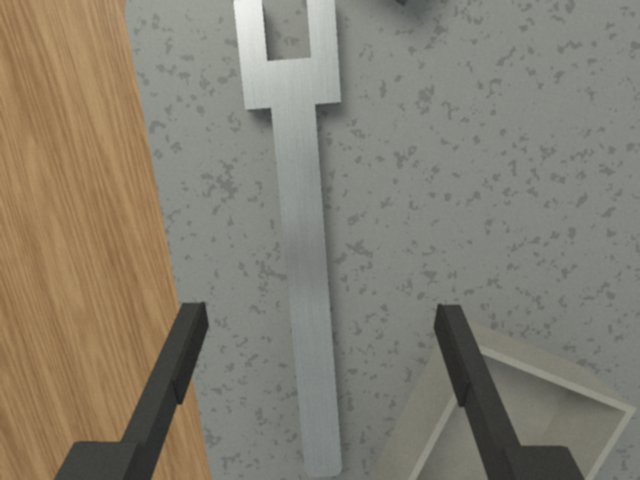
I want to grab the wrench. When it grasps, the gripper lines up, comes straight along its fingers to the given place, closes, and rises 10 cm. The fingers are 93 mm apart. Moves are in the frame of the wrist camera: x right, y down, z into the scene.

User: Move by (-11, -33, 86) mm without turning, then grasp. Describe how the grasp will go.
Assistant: It's held firmly, and lifts cleanly.
